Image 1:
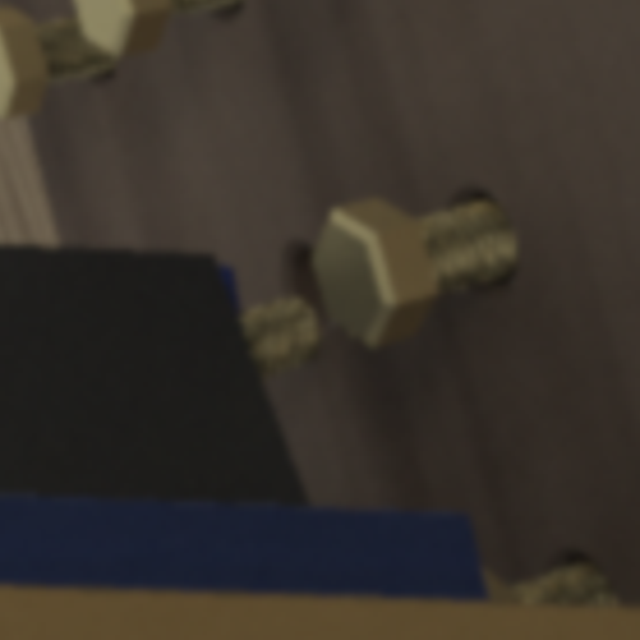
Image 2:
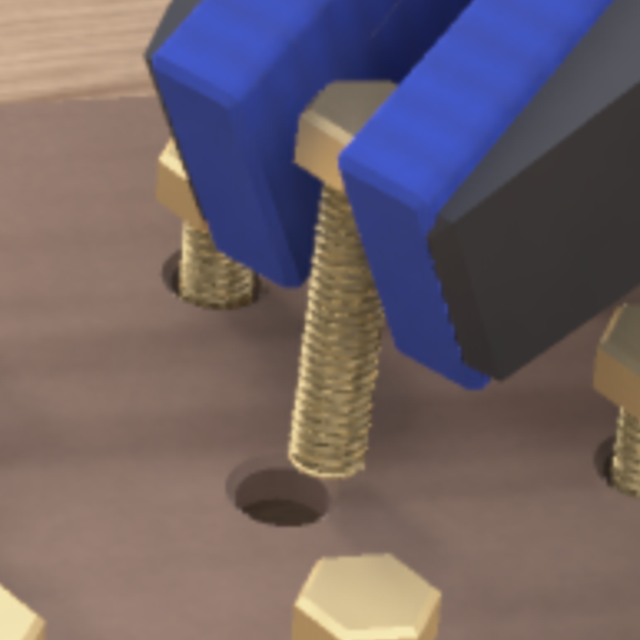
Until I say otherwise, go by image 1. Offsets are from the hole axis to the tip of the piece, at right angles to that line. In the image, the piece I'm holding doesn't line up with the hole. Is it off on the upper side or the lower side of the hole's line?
lower
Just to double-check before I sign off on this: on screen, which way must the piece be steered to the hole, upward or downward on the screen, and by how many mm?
Upward, 2.2 mm
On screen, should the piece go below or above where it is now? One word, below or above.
above
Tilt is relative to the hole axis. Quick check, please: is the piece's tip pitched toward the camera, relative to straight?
No
